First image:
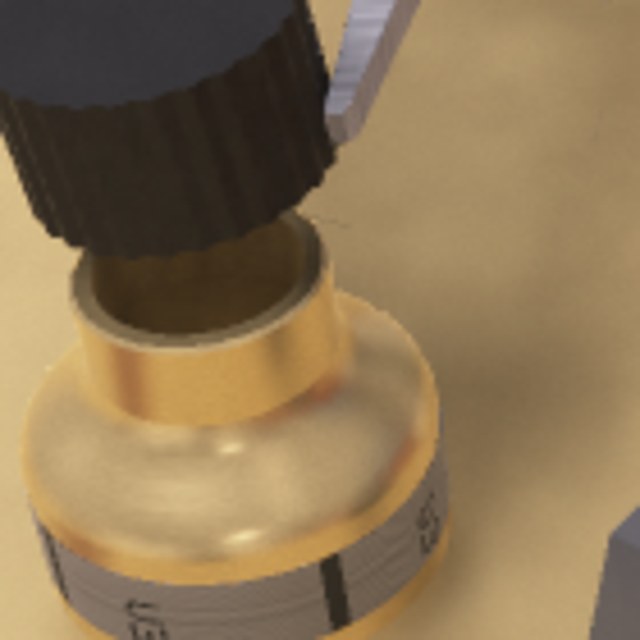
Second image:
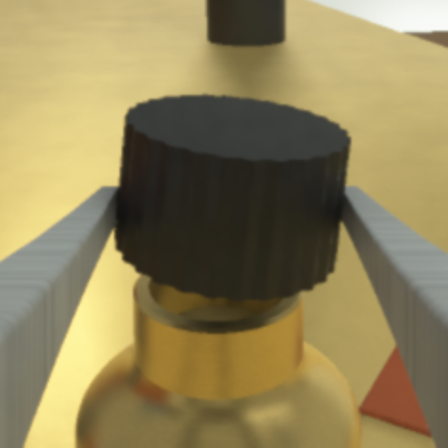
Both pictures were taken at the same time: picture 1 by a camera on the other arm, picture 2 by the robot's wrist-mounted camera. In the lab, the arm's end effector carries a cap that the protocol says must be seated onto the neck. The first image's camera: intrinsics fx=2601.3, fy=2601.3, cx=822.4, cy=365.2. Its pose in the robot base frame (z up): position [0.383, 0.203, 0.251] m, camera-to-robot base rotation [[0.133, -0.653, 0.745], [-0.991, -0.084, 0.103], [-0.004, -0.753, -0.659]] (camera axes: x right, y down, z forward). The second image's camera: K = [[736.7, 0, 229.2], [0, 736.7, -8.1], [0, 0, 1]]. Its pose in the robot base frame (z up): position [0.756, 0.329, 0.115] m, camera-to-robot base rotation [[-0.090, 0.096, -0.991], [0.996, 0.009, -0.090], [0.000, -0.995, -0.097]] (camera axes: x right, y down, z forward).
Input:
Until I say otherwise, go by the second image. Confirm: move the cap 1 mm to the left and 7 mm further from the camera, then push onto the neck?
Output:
No. Swing the cap's top 5.9 degrees to the left, pivoting on its lower end. Then make that move, and push it straight on.
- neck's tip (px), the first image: (198, 266)
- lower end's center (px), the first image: (186, 160)
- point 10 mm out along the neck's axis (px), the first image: (185, 203)
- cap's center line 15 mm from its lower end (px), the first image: (153, 60)
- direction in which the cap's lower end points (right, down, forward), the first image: [0.11, 0.75, 0.65]
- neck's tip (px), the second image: (218, 283)
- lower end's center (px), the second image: (225, 243)
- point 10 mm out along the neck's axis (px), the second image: (218, 232)
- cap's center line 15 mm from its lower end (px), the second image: (233, 161)
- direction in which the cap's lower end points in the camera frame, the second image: [-0.10, 0.99, 0.09]
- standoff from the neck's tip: 11 mm
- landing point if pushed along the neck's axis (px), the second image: (225, 303)
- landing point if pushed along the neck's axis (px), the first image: (201, 230)
